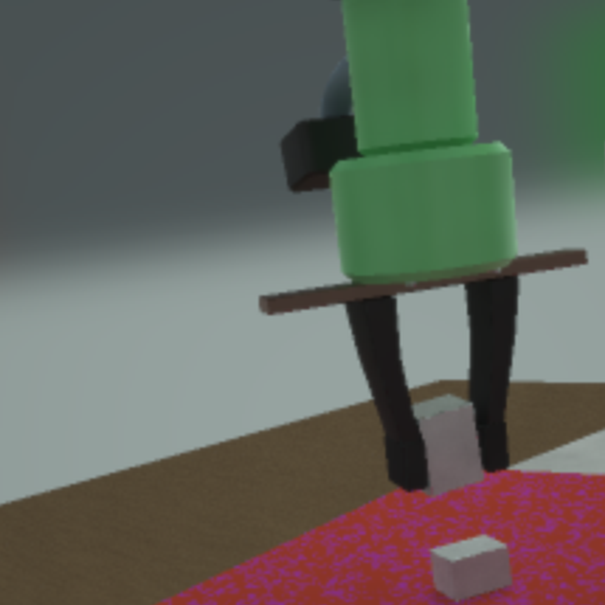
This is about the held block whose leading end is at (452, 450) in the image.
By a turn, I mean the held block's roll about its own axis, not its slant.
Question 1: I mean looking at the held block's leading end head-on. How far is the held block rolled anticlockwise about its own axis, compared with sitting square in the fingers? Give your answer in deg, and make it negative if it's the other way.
4
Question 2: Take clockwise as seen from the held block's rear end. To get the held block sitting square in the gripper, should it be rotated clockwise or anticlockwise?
Anticlockwise
